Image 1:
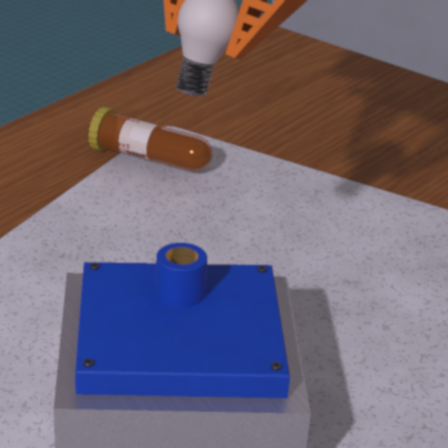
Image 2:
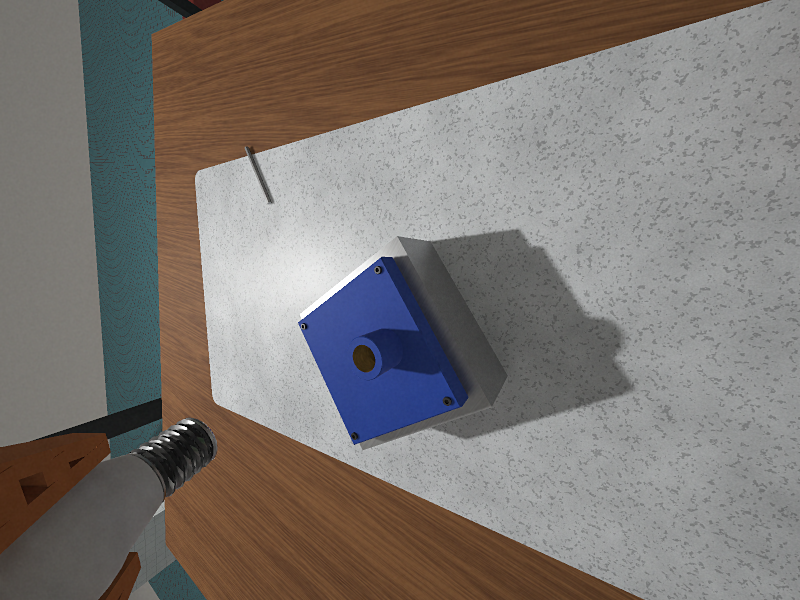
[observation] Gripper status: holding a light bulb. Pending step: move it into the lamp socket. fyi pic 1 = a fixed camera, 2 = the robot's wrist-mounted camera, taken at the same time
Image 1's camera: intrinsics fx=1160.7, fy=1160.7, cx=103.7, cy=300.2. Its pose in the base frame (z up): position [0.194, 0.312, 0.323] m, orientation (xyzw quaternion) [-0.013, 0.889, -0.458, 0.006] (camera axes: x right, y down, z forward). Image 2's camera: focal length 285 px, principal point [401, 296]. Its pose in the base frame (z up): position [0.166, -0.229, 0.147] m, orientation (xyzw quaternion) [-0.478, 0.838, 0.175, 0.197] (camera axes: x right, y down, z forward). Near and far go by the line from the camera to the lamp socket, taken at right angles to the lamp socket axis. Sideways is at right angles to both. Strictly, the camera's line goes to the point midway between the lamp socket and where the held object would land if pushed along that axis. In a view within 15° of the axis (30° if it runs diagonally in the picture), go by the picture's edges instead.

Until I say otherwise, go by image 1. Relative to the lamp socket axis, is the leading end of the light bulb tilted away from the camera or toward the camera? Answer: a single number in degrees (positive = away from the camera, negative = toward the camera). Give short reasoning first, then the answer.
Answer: If it were straight, the light bulb would be seen about 65° from end-on
It's seen about 75° from end-on
Its tail end leans 75 - 65 = 10° away from the camera, so its leading end points toward the camera
Answer: -10

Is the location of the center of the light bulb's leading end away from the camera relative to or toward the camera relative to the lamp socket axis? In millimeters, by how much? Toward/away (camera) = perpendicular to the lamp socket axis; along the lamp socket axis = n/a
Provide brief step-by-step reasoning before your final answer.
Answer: Image 1: leading end at [190, 90], lamp socket at [181, 255]
Image 2: leading end at [198, 439], lamp socket at [363, 358]
Let g be the gap along the axis, d the offset away from image 1's camera, and s the offset to the right in image 1
s ≈ 0.4 mm
In image 1 it looks 69.0 mm out along the axis: 0.84 g + 0.55 d = 69.0
In image 2 it looks 48.3 mm out along the axis: 0.66 g - 0.75 d = 48.3
Solving: g = 78.9 mm, d = 5.0 mm
Answer: 5.0 mm away

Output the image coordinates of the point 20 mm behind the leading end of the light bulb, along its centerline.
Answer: [203, 44]

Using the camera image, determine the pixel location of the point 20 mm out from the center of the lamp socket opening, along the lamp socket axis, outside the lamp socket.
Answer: [183, 218]

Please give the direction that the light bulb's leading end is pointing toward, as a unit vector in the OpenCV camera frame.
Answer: [-0.22, 0.87, 0.44]

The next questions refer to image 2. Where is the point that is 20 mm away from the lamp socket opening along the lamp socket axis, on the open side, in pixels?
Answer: [336, 371]

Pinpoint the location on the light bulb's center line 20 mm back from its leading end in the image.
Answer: [106, 506]

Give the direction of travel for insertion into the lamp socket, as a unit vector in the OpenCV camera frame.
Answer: [0.50, -0.10, 0.86]

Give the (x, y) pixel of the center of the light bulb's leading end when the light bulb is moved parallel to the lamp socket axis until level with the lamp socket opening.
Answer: [371, 356]

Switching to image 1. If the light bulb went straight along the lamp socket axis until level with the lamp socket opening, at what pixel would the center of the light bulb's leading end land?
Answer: [183, 249]
